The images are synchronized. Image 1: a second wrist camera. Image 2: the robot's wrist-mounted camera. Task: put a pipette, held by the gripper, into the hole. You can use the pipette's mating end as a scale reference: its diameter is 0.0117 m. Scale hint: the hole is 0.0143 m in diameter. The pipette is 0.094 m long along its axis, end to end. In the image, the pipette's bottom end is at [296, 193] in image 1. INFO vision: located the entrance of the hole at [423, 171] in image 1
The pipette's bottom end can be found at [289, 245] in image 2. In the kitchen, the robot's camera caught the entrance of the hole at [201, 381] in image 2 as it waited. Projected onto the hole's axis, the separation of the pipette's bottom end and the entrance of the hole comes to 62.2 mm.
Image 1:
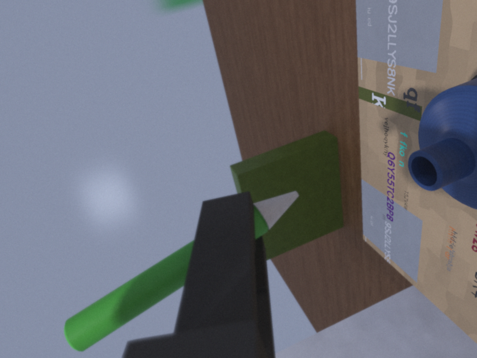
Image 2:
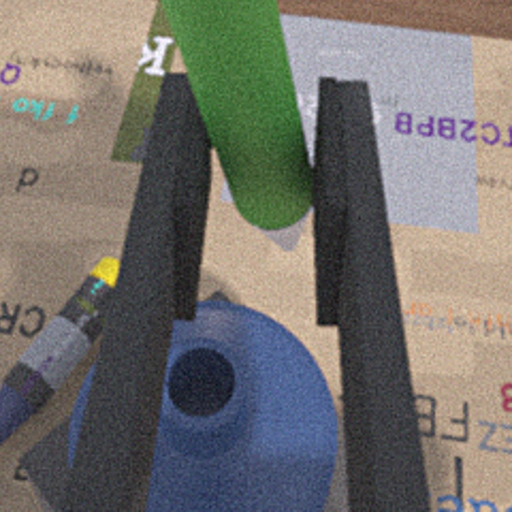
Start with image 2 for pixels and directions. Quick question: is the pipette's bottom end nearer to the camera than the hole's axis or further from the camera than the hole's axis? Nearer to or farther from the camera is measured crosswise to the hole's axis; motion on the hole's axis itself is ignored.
Nearer
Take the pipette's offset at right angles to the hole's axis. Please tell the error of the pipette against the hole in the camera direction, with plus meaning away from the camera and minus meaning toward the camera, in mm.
-2.9 mm
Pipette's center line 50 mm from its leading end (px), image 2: [235, 55]
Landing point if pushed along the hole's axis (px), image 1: [427, 140]
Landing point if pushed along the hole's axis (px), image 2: [276, 395]
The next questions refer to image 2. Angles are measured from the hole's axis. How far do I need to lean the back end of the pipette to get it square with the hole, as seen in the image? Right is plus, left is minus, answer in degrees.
10°
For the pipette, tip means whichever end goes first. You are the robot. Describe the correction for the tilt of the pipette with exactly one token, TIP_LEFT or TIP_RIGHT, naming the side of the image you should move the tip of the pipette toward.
TIP_LEFT
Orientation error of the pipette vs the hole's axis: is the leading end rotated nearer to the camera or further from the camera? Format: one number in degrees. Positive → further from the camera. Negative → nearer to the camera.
3
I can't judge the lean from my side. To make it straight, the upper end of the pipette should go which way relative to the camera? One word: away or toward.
away
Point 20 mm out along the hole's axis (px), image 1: [386, 187]
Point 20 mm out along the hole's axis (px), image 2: [198, 340]
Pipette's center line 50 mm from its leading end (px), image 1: [185, 264]
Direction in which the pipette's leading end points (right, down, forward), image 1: [0.84, -0.51, 0.16]
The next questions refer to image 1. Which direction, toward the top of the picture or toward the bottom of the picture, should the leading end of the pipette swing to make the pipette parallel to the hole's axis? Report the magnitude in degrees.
Down, 10°
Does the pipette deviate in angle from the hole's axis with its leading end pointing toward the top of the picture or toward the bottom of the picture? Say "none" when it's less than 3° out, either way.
Up
